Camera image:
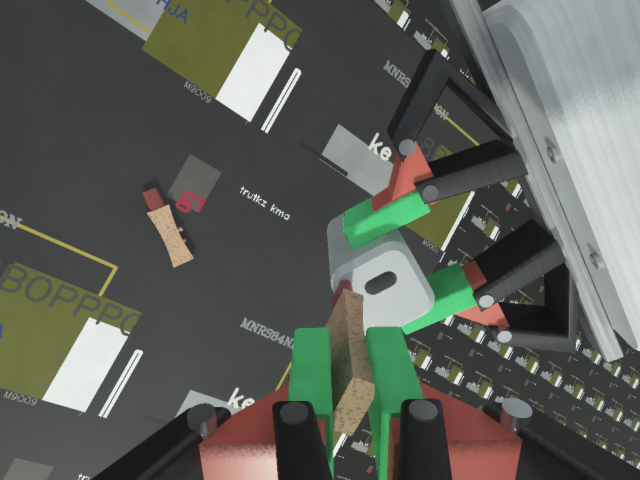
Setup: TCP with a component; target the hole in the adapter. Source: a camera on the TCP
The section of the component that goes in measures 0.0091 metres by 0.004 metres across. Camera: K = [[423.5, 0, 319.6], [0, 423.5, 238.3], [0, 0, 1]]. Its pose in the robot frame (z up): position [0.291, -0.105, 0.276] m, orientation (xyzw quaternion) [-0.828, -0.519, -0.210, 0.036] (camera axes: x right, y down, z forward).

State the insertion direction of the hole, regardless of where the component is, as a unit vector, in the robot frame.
[0.00, 0.41, -0.91]

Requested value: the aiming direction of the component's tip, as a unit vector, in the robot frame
[-0.01, 0.42, -0.91]

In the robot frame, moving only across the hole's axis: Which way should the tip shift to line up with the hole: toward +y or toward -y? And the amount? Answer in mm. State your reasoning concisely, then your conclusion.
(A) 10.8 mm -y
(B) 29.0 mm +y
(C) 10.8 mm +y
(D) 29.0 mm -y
Move to the right ≈ 12.0 mm, along [0.15, 0.90, 0.40]
Move away from the viewer ≈ 0.1 mm, along [0.99, -0.14, -0.06]
y: 12.0 × 0.9 + 0.1 × -0.14 = 10.8 mm
=> C

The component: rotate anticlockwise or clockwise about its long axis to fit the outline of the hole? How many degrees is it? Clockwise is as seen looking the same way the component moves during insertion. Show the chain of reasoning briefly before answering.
Across its tip, its midline runs from [336, 289] to [347, 293]
Matched to the hole, that would run from [338, 286] to [344, 296]
So it's rolled about 36° anticlockwise
=> Clockwise, 36 deg

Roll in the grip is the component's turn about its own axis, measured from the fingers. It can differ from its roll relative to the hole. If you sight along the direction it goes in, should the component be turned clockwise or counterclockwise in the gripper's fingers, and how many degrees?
Counterclockwise, 24 degrees

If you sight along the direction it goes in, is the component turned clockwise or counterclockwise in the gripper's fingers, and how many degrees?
Clockwise, 24 degrees

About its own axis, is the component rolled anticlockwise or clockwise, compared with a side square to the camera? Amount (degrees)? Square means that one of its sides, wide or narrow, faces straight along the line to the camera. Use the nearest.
Clockwise, 29 deg

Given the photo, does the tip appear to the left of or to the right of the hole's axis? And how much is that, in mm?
Left, 12.0 mm

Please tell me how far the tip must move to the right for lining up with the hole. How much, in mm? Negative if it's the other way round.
12.0

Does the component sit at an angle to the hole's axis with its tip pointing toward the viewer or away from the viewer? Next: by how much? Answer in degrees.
Toward, 1 deg

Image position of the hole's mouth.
[380, 283]

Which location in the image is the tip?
[341, 291]

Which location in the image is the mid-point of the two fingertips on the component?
[347, 360]

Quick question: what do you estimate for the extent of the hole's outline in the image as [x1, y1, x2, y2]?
[364, 271, 396, 294]

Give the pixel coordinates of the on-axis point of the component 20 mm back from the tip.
[345, 327]

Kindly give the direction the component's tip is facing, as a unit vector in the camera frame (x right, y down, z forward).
[0.01, -0.35, 0.94]

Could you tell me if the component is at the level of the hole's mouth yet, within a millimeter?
Yes

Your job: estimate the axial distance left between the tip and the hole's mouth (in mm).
0.2 mm

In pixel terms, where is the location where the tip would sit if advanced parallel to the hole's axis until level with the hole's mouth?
[341, 291]

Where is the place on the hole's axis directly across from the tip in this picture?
[380, 283]

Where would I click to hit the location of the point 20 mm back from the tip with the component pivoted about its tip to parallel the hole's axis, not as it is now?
[346, 326]
